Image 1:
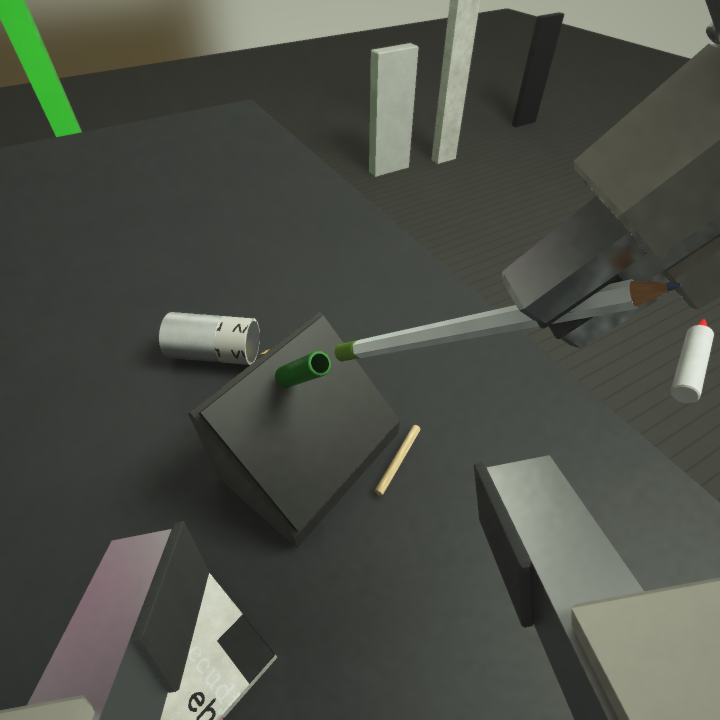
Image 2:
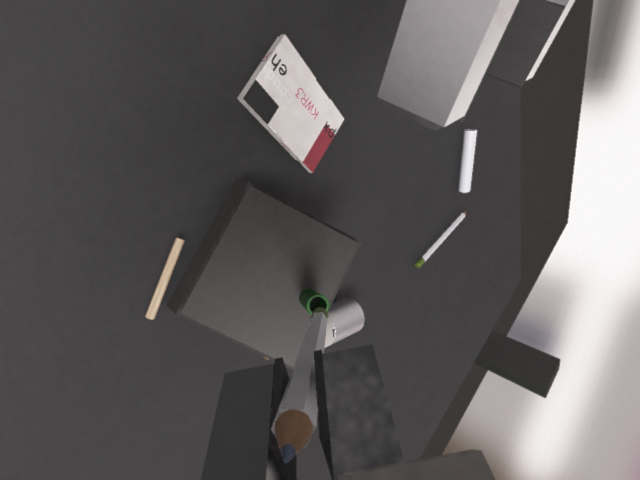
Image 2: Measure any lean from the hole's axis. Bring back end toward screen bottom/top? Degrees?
Toward screen top, 2°
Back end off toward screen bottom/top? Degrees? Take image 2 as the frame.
Toward screen bottom, 2°
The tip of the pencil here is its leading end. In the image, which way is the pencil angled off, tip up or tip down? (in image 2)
Tip up
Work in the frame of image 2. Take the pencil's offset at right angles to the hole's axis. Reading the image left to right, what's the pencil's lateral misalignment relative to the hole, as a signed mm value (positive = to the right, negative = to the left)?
-1.3 mm
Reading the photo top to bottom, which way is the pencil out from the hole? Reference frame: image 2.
Toward the bottom
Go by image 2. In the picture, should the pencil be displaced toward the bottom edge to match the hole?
No
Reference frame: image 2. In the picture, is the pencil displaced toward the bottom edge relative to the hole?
Yes
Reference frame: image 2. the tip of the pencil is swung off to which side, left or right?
right
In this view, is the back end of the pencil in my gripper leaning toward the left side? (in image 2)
Yes
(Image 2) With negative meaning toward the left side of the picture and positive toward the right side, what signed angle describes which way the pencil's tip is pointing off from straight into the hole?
+11°
